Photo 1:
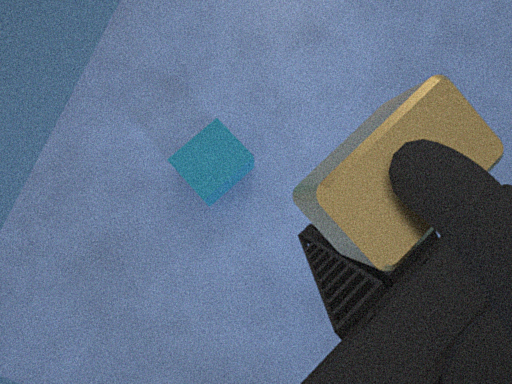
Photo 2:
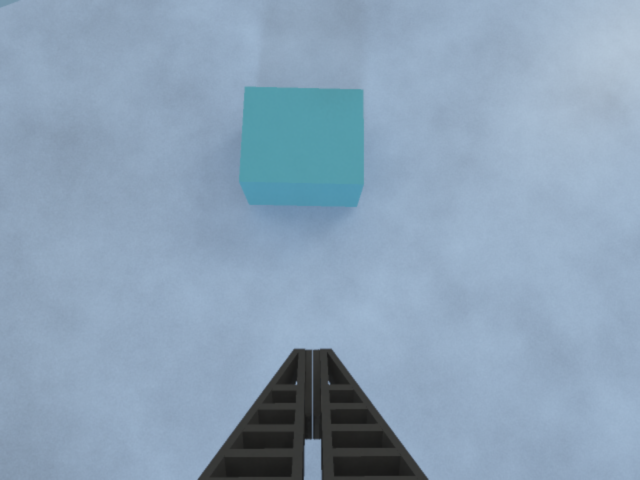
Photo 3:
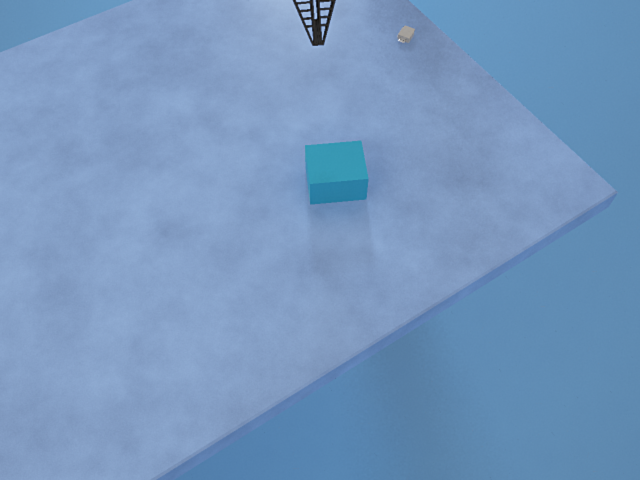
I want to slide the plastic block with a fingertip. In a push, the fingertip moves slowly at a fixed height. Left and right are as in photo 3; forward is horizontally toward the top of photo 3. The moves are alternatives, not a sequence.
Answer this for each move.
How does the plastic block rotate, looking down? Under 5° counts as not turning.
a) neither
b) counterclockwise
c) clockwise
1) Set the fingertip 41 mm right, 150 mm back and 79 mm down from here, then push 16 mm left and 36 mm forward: a
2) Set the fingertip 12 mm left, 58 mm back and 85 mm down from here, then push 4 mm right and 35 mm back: b
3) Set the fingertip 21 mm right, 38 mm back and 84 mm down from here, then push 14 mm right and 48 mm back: c
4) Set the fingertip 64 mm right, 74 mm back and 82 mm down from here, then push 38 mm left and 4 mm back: b
